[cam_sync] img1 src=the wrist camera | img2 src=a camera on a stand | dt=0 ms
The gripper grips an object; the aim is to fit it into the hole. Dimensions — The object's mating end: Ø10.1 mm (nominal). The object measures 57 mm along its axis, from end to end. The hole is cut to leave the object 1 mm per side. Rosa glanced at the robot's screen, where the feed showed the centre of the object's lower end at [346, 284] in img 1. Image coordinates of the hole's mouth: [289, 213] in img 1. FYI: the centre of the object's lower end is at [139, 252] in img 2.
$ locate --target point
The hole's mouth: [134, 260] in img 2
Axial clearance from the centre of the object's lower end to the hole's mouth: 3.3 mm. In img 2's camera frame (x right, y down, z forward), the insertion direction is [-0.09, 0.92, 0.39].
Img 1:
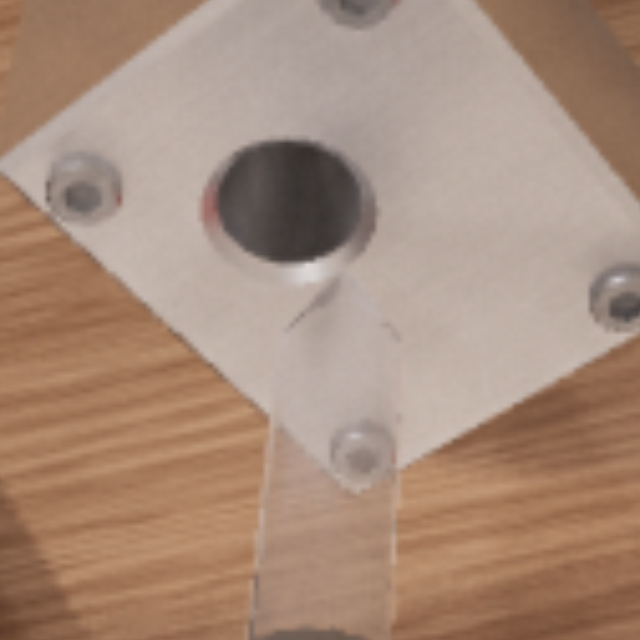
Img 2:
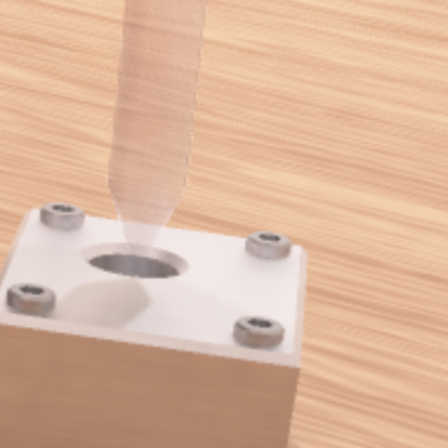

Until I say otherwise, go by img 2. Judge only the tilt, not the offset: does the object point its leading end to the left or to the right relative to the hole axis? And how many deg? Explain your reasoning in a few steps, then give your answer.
Leading end at [139, 252]
30 mm back along its center line: [163, 21]
If it were straight, that would be at [171, 23]
The difference has a component of 8.2 px to the left
At about 8.06 px/mm, that's 8.2 / 8.06 = 1.0 mm
Its tail end leans asin(1.0 / 30) = 2° that way, so its leading end points to the right
=> right, 2 degrees
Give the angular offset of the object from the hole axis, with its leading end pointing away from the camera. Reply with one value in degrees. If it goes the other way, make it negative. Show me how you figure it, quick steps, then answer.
Leading end at [139, 252]
30 mm back along its center line: [163, 21]
If it were straight, that would be at [171, 23]
The difference has a component of 1.5 px further from the camera
At about 1.74 px/mm, that's 1.5 / 1.74 = 0.9 mm
Its tail end leans asin(0.9 / 30) = 2° that way, so its leading end points nearer to the camera
=> -2
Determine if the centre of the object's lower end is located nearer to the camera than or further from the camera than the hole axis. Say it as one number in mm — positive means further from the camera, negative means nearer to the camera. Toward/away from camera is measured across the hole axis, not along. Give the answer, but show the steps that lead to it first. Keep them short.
Img 2: leading end at [139, 252], hole at [134, 260]
Img 1: leading end at [346, 284], hole at [289, 213]
Let g be the gap along the axis, d the offset away from img 2's camera, and s the offset to the right in img 2
s ≈ 0.5 mm
In img 2 it looks 1.1 mm out along the axis: 0.95 g + 0.3 d = 1.1
In img 1 it looks 5.6 mm out along the axis: 0.58 g - 0.59 d - 0.56 s = 5.6
Solving: g = 3.3 mm, d = -6.7 mm
=> -6.7
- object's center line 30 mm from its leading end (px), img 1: [326, 538]
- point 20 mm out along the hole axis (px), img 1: [283, 370]
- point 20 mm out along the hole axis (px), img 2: [155, 112]
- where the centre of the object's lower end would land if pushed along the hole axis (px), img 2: [136, 276]
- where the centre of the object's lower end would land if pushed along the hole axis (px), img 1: [346, 260]
